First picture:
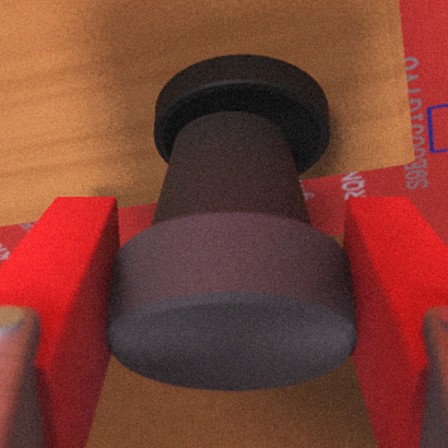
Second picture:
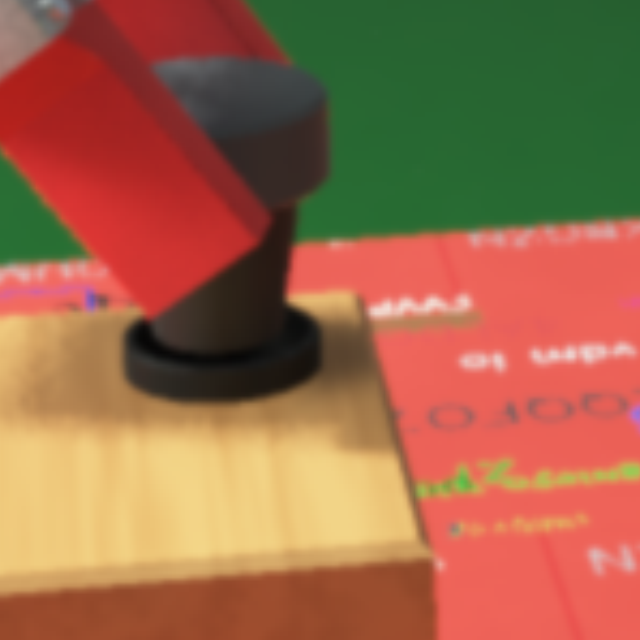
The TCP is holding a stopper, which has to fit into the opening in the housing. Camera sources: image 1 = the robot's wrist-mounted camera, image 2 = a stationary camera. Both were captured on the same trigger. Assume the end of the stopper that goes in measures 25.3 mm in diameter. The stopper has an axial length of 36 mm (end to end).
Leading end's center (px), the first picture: [231, 148]

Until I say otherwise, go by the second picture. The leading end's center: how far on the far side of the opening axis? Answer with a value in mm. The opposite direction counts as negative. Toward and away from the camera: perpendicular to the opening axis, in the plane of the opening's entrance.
-1.7
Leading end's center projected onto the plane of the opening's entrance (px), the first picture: [231, 141]
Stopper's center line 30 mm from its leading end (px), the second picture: [206, 132]
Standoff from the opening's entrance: 1.3 mm
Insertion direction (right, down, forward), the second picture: [0.02, 0.92, 0.39]
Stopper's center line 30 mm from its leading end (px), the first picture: [231, 314]
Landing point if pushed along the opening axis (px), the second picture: [219, 335]
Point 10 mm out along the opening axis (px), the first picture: [242, 191]
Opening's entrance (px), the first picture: [241, 141]
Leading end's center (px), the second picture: [219, 327]
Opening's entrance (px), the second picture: [221, 331]
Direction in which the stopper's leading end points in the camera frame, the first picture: [0.00, -0.86, 0.52]
